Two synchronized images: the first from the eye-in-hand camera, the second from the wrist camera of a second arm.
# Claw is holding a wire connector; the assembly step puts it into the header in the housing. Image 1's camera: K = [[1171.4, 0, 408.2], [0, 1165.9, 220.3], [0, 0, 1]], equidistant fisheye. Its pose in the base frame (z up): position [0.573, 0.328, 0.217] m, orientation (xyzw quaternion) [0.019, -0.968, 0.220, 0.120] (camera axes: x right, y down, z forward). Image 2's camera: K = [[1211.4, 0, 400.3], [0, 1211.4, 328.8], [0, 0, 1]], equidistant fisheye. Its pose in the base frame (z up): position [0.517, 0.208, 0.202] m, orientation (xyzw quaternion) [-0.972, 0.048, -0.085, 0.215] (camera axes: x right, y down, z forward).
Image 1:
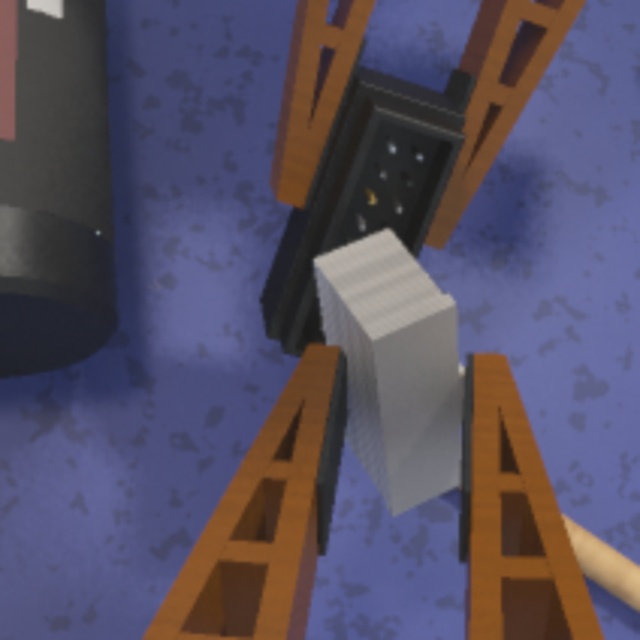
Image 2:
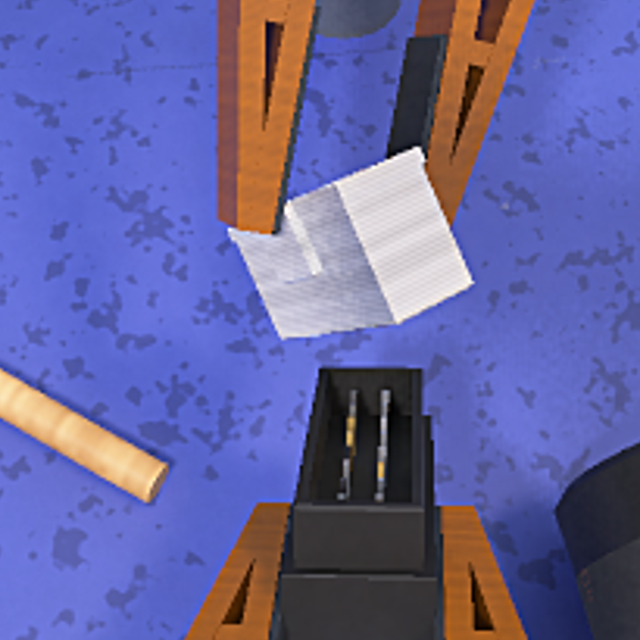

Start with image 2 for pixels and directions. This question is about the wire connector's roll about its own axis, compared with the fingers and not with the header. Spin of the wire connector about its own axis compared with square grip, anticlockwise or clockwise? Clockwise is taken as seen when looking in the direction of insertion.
anticlockwise

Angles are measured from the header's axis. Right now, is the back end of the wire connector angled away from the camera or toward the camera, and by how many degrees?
Away from the camera, 13 degrees

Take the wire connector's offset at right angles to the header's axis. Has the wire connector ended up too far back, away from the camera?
Yes

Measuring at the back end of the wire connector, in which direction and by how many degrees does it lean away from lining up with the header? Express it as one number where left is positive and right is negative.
+24°

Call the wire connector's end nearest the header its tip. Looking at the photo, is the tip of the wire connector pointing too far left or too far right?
It's pointing too far right.

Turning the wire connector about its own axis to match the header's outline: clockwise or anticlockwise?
clockwise

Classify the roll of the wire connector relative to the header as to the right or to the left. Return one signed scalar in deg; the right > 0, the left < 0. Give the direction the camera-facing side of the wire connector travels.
32

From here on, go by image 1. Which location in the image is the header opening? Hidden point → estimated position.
(372, 248)

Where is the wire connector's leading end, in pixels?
(362, 336)

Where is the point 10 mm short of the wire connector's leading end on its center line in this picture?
(396, 384)

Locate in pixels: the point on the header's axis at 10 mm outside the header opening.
(384, 273)

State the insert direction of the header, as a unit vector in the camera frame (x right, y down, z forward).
[-0.18, -0.33, 0.93]

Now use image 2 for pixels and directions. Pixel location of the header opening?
(365, 428)

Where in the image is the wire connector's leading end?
(368, 315)

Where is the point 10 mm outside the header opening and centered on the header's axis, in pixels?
(365, 352)

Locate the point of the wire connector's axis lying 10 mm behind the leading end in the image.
(336, 243)

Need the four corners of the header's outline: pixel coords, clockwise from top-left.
(328, 369), (412, 370), (412, 502), (306, 500)

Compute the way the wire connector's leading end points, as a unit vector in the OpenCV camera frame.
[0.40, 0.90, 0.14]

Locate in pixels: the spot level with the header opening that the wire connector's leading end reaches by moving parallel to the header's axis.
(368, 396)

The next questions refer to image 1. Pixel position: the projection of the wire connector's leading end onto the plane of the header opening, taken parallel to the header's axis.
(351, 305)

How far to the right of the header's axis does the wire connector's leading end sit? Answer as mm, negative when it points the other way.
-6.1

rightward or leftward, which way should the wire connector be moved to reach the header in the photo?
rightward
